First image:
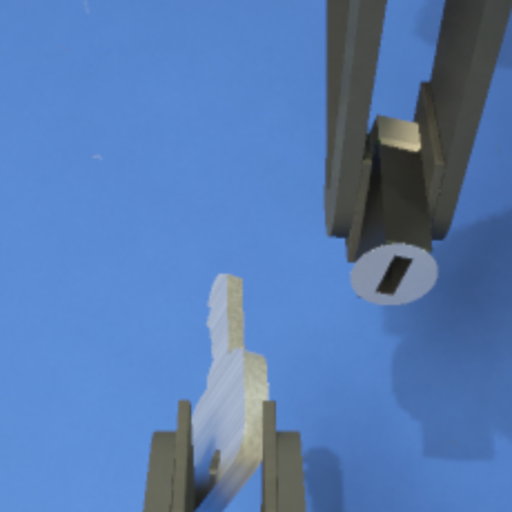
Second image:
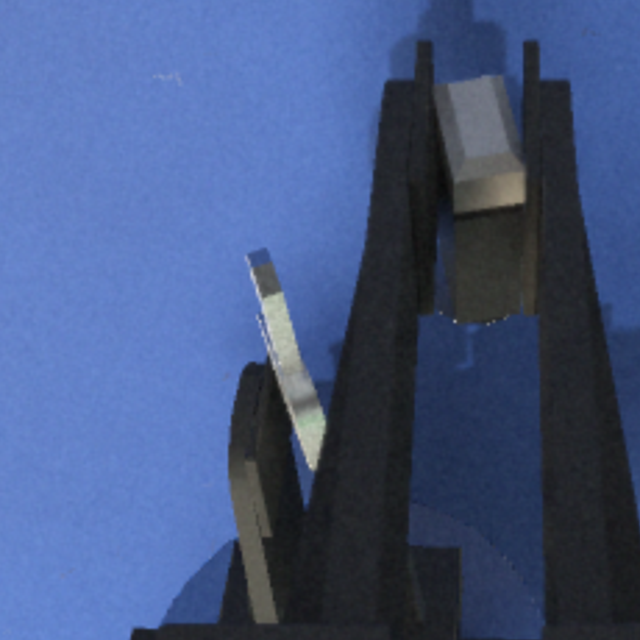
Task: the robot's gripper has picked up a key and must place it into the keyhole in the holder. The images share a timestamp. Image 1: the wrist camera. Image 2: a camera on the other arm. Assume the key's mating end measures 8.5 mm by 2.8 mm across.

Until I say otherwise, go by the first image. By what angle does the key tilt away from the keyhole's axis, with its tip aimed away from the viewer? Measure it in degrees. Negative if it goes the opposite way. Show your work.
If it were straight, the key would be seen about 47° from end-on
It's seen about 43° from end-on
Its tail end leans 47 - 43 = 4° toward the viewer, so its tip points away from the viewer
Answer: 4
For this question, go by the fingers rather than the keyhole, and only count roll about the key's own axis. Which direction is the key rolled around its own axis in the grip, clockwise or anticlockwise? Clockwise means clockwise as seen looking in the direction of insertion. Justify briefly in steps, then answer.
Across its tip, its midline runs from x=215, y=278 to x=230, y=283
Square in the fingers, that would run from x=215, y=281 to x=231, y=281
So it's rolled about 25° clockwise
Answer: clockwise
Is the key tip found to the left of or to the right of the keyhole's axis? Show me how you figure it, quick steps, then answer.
Tip at x=223, y=281, keyhole at x=393, y=275
Gap along the axis ≈ 0.3 mm
Pushed straight in, it lands at x=223, y=279
Its miss has a component of 170.4 px to the left
Scale that way ≈ 5.98 px/mm
Offset = 170.4 / 5.98 = 28.5 mm
Answer: left
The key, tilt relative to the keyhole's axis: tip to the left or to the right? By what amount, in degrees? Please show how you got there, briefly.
Tip at x=223, y=281
30 mm back along its center line: x=225, y=419
If it were straight, that would be at x=217, y=427
The difference has a component of 9.7 px to the right
At about 6.54 px/mm, that's 9.7 / 6.54 = 1.5 mm
Its tail end leans asin(1.5 / 30) = 3° that way, so its tip points to the left
Answer: 3° left
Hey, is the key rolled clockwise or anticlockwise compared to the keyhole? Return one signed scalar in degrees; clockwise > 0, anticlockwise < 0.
12
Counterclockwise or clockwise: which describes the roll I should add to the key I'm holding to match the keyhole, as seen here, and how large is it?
Counterclockwise, 12°.
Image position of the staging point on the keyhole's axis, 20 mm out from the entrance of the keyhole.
x=400, y=371
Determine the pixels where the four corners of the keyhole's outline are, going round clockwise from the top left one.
x=394, y=254, x=413, y=258, x=393, y=295, x=374, y=292
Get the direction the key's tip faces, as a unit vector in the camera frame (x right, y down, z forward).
[-0.02, -0.83, 0.56]
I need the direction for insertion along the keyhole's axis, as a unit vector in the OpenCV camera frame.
[0.02, -0.87, 0.50]
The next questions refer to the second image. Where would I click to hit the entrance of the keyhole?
x=477, y=275
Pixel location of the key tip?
x=258, y=257
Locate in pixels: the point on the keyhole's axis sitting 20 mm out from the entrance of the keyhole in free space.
x=476, y=349
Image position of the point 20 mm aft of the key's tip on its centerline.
x=283, y=342
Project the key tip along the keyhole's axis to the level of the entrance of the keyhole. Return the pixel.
x=258, y=256
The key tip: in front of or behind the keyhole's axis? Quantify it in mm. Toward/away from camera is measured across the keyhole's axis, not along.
7.2 mm behind
